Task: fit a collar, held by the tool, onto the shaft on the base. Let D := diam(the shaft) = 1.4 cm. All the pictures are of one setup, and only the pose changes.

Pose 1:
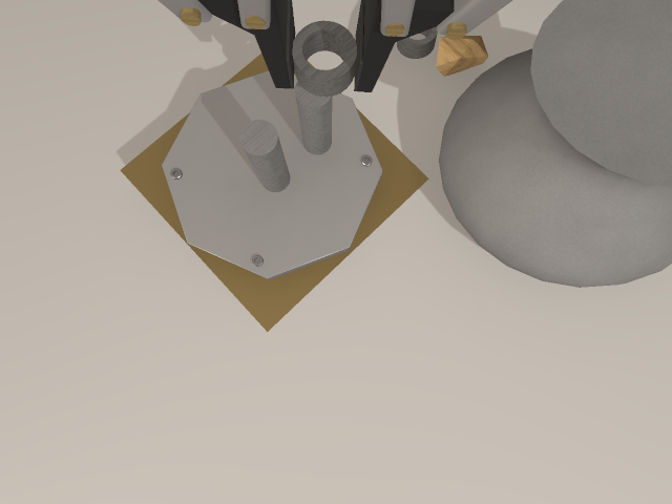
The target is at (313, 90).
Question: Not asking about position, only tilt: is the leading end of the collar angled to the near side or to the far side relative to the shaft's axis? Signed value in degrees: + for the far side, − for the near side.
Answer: 0
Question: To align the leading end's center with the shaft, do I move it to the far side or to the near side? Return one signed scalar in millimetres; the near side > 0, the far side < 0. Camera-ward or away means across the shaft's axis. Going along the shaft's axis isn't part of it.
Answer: 2.5
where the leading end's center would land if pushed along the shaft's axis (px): (325, 83)
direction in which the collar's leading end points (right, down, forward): [-0.02, 0.15, 0.99]

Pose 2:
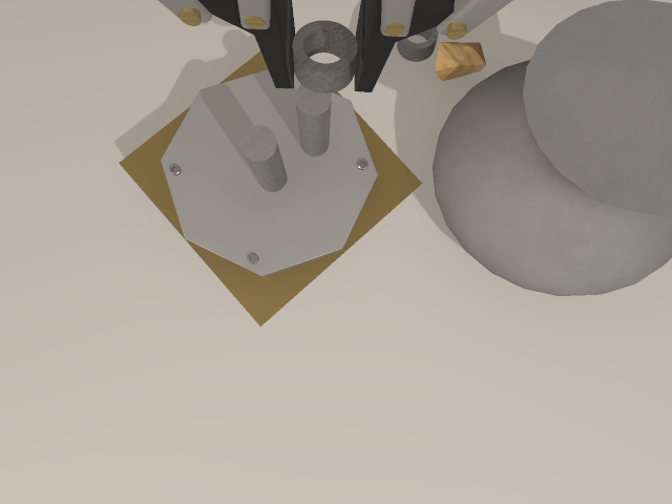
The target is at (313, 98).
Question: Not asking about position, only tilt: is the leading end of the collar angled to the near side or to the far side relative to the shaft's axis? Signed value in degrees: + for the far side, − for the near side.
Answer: -11
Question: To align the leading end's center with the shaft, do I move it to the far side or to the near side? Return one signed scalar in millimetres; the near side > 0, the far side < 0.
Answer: 4.3
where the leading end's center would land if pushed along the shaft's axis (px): (324, 87)
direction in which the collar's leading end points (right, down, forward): [-0.05, 0.29, 0.95]

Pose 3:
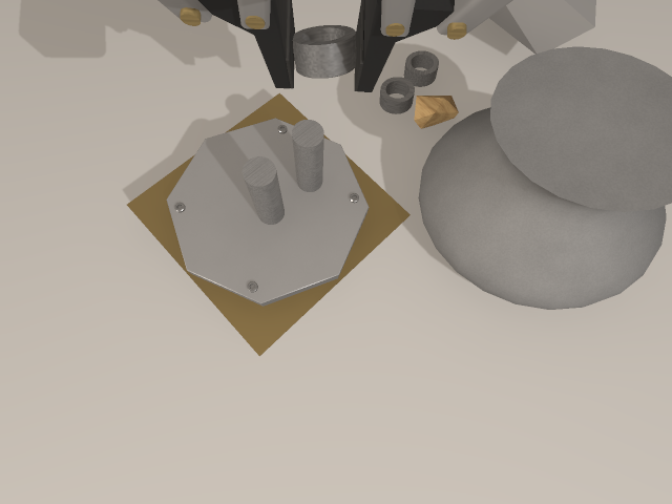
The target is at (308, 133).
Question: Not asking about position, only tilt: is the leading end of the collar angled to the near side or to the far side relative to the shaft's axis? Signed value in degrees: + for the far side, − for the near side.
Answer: -28
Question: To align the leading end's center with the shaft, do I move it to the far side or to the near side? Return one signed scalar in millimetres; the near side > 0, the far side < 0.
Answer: 3.4
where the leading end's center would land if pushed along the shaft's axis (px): (324, 126)
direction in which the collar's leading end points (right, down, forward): [0.07, 0.70, 0.71]

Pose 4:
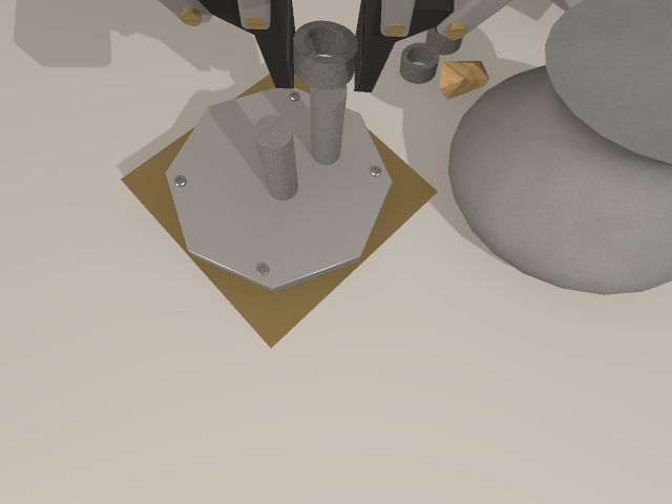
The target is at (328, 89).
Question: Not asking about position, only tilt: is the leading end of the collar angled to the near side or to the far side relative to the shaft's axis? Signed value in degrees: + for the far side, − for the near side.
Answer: -8
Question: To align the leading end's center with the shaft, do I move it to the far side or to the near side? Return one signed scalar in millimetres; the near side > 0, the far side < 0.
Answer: 0.8
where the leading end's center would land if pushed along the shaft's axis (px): (323, 87)
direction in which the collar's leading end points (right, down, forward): [-0.10, 0.43, 0.90]

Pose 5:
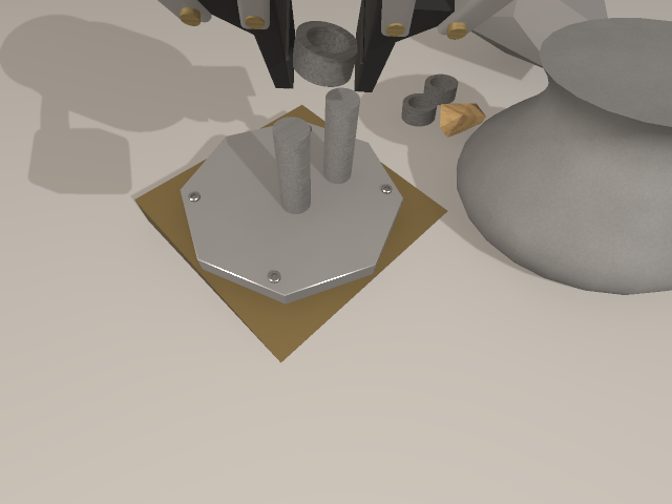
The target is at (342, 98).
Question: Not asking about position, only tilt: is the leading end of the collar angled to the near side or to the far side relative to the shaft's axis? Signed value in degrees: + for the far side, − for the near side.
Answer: -1
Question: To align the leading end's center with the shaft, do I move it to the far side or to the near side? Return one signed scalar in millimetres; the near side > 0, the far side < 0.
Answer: -7.9
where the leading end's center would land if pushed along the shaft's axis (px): (321, 110)
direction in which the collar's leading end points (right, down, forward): [-0.23, 0.52, 0.83]

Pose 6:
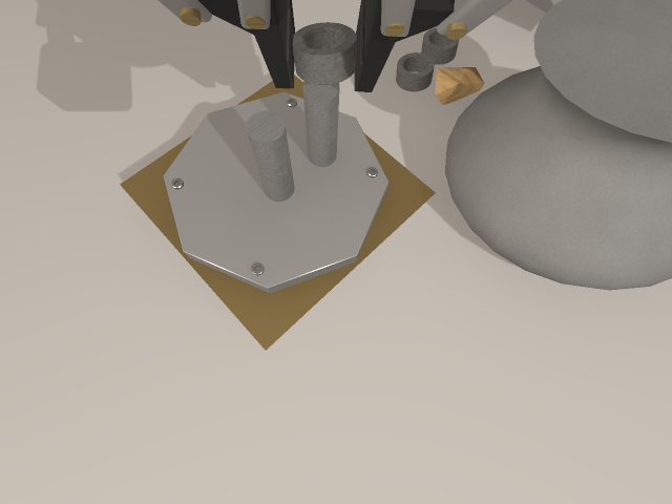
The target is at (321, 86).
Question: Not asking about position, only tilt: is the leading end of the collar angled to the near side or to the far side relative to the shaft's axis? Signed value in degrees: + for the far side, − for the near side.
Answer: -13
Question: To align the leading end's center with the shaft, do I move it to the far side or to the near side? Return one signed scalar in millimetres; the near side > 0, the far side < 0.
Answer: -2.4
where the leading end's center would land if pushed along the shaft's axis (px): (326, 91)
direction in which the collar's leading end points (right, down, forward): [0.05, 0.56, 0.83]

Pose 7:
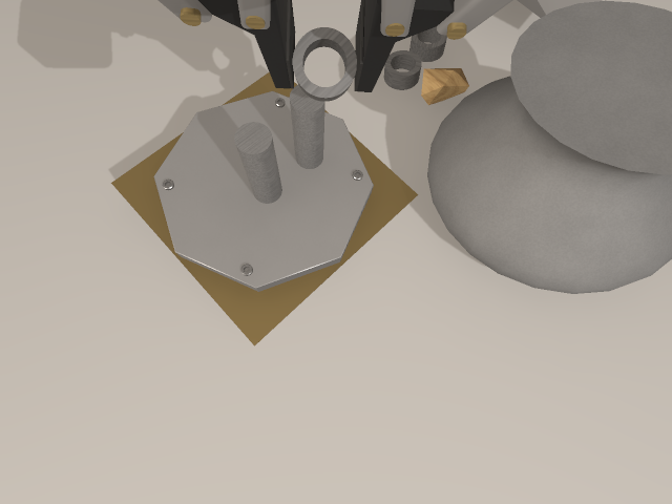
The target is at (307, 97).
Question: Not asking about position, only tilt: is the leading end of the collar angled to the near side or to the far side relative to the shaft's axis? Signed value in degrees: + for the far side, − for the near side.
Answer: 33
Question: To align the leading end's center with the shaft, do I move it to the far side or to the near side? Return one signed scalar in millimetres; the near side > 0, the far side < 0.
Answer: 0.1
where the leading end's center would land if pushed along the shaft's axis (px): (323, 97)
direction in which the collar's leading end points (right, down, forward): [-0.04, -0.27, 0.96]

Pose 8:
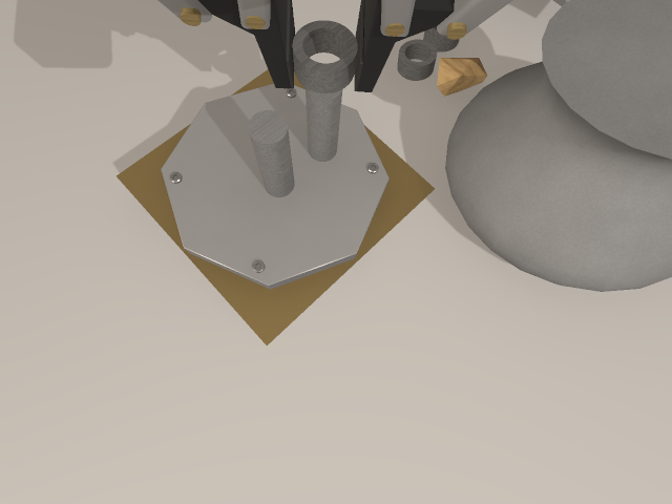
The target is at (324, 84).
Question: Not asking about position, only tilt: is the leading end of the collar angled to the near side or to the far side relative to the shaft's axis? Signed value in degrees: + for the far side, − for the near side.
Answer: 0
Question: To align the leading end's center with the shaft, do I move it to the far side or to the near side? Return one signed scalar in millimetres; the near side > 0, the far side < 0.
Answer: 0.0
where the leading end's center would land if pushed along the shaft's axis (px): (324, 84)
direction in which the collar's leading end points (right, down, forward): [-0.05, 0.29, 0.95]
